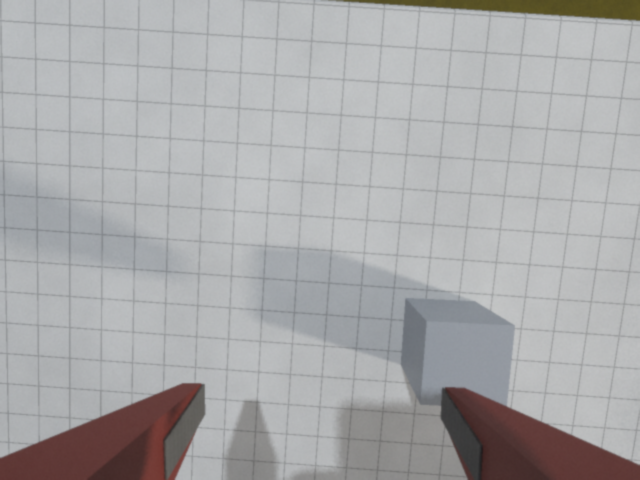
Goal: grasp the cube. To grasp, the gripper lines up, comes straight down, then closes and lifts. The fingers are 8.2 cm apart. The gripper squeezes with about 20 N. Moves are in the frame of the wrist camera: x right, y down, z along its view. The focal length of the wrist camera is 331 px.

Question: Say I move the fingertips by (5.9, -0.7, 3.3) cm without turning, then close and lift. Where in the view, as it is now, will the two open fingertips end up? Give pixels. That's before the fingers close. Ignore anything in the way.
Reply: (361, 348) and (544, 351)

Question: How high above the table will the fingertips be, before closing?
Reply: 1.8 cm

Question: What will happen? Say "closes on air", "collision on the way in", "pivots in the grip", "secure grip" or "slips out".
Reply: secure grip

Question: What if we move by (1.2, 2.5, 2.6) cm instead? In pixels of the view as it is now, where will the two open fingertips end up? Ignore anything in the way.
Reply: (254, 428) and (447, 432)
